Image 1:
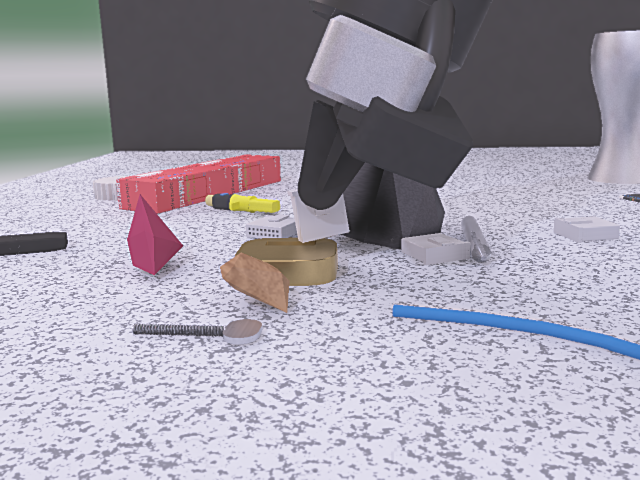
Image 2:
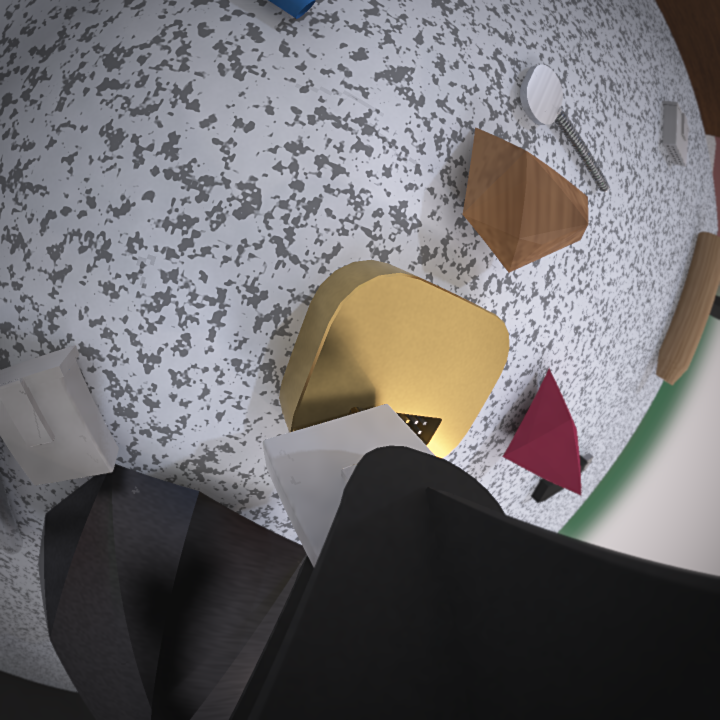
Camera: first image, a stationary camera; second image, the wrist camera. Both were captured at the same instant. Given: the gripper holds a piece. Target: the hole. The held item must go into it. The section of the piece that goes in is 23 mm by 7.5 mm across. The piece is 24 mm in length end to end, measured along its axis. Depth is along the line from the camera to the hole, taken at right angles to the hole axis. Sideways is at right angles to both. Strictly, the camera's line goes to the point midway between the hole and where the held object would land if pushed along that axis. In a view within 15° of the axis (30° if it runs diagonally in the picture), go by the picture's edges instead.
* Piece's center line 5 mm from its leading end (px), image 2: (342, 455)
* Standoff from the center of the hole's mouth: 2.9 mm
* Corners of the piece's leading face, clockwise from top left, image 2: (261, 438), (388, 401), (382, 431), (266, 469)
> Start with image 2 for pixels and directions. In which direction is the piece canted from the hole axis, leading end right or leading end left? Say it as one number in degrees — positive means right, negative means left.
-4
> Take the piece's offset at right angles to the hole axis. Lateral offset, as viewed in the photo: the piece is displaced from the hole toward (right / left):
Left
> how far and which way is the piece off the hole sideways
10.8 mm left
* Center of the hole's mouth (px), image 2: (394, 429)
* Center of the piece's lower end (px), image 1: (324, 236)
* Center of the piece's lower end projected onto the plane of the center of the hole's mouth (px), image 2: (323, 425)
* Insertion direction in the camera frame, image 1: [0.02, 0.97, 0.25]
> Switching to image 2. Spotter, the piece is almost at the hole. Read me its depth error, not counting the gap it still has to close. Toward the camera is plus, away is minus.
+11.0 mm
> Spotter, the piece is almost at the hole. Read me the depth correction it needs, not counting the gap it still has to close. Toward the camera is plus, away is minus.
-11.0 mm
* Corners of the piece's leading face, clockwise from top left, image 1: (298, 240), (344, 230), (350, 232), (302, 243)
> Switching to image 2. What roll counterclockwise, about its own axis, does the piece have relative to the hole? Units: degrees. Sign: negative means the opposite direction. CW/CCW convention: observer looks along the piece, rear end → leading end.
22
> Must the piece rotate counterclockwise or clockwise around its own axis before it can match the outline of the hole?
Clockwise
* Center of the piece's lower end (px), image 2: (328, 435)
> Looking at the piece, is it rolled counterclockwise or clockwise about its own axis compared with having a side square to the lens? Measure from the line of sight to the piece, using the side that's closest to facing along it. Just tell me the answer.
Clockwise
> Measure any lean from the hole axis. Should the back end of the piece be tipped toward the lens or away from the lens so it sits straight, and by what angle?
Toward the lens, 8°
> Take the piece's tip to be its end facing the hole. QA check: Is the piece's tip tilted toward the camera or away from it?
The tip is tilted 8° toward the camera.
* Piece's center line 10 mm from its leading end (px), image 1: (320, 215)
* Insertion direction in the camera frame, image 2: [-0.38, -0.45, 0.81]
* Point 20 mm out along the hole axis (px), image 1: (289, 200)
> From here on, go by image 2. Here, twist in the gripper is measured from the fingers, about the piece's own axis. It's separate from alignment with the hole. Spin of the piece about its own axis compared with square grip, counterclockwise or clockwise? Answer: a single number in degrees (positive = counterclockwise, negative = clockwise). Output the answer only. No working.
22
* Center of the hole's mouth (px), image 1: (290, 243)
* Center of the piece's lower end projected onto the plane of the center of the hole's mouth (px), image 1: (324, 242)
